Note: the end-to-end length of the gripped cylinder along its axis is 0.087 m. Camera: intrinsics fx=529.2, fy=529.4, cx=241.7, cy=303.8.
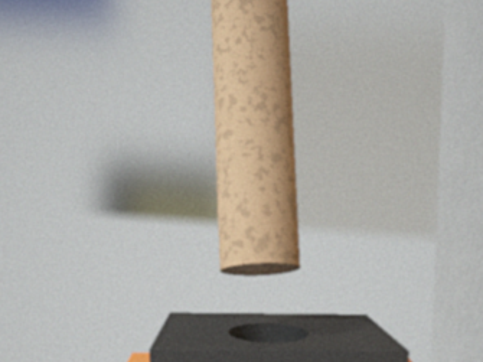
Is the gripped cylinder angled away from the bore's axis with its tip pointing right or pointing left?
right
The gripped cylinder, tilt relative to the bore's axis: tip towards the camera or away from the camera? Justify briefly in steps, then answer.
If it were straight, the gripped cylinder would be seen about 83° from end-on
It's seen about 99° from end-on
Its back end leans 99 - 83 = 16° away from the camera, so its tip points towards the camera
So: towards
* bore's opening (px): (268, 332)
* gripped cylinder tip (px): (260, 269)
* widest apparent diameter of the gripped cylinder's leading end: 80 px
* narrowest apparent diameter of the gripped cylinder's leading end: 13 px
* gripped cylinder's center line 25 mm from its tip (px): (254, 135)
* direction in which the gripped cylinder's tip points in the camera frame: [0.04, 0.99, -0.10]
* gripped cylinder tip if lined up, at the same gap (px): (269, 270)
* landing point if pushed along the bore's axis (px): (258, 331)
